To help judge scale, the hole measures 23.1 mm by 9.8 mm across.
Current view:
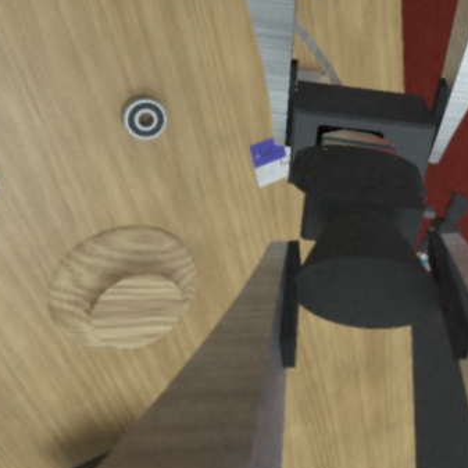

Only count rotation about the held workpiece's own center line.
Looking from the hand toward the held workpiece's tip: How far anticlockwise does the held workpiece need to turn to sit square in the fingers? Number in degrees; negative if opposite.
11
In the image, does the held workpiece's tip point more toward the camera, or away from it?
away
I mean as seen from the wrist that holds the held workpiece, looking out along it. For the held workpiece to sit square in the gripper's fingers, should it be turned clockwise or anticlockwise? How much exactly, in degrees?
anticlockwise, 11°
